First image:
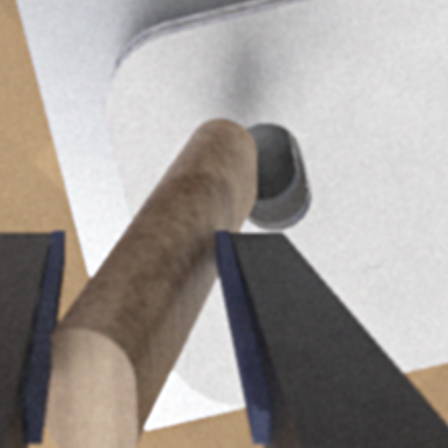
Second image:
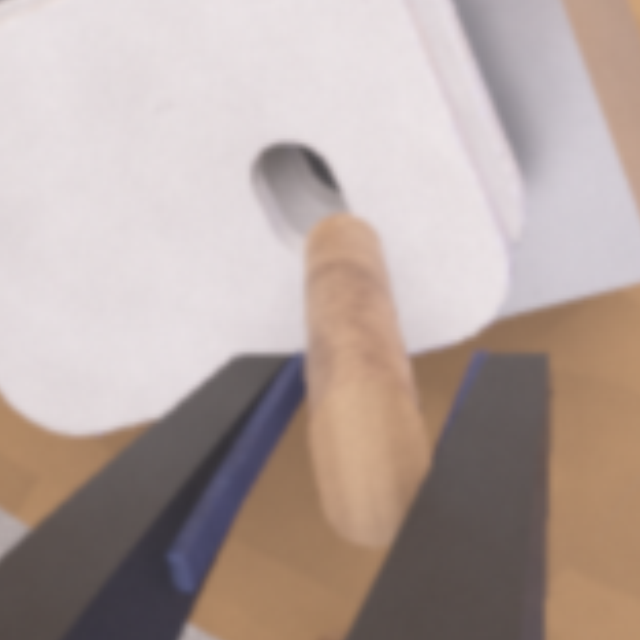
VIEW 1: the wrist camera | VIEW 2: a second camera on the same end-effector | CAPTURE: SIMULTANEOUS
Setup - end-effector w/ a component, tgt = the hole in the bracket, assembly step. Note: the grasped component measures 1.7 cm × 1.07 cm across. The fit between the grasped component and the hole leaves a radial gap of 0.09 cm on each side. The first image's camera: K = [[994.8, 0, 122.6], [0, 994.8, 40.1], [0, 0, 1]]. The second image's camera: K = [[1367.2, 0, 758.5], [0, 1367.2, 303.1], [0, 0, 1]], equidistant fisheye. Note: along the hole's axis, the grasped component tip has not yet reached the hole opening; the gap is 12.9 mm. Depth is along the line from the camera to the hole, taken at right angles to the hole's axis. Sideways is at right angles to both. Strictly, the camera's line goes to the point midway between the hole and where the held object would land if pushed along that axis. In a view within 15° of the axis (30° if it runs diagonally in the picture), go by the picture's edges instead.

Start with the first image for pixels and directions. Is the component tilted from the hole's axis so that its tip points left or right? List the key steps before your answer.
Tip at (223, 169)
50 mm back along its center line: (112, 357)
If it were straight, that would be at (255, 280)
The difference has a component of 140.9 px left
At about 9.23 px/mm, that's 140.9 / 9.23 = 15.3 mm
Its back end leans asin(15.3 / 50) = 18° that way, so its tip points right
Final answer: right

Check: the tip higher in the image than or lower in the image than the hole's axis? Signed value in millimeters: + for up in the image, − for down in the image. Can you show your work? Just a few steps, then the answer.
Tip at (223, 169), hole at (270, 177)
Gap along the axis ≈ 12.9 mm
Pushed straight in, it lands at (217, 151)
Its miss has a component of 26.1 px up in the image
Scale that way ≈ 5.81 px/mm
Offset = 26.1 / 5.81 = 4.5 mm
Final answer: 4.5

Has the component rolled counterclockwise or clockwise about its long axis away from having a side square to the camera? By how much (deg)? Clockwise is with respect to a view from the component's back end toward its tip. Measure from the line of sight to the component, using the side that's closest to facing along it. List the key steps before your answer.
Across its tip, its midline runs from (189, 165) to (256, 172)
Square to the camera, that would run from (193, 151) to (252, 186)
So it's rolled about 27° counterclockwise
Final answer: 27 degrees counterclockwise

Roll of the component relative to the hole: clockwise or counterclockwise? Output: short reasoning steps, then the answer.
Across its tip, its midline runs from (189, 165) to (256, 172)
Matched to the hole, that would run from (191, 173) to (255, 164)
So it's rolled about 14° clockwise
Final answer: clockwise

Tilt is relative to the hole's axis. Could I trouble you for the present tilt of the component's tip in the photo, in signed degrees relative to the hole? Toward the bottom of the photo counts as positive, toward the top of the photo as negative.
-12°

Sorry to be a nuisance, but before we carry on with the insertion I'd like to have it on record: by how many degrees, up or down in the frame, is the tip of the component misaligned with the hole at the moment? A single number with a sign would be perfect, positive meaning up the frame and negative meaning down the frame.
+12°

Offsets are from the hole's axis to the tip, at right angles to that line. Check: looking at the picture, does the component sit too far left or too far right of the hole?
Too far left

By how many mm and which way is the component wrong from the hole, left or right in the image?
8.9 mm left
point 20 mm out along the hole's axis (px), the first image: (286, 210)
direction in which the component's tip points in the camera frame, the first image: [0.33, -0.30, 0.89]
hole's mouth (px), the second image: (302, 201)
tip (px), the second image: (346, 276)
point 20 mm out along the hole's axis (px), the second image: (261, 277)
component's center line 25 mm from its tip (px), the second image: (355, 343)
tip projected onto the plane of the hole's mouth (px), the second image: (368, 227)
